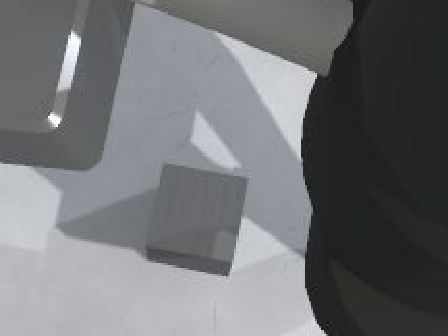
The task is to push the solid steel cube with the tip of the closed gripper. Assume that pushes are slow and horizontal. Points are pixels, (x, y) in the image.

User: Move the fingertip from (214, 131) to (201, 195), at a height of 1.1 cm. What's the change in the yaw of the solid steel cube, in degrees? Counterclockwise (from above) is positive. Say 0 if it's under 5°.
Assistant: 0

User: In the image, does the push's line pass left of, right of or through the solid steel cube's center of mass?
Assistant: Through it

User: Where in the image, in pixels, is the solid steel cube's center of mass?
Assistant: (196, 221)

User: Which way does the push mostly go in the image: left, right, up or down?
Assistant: down
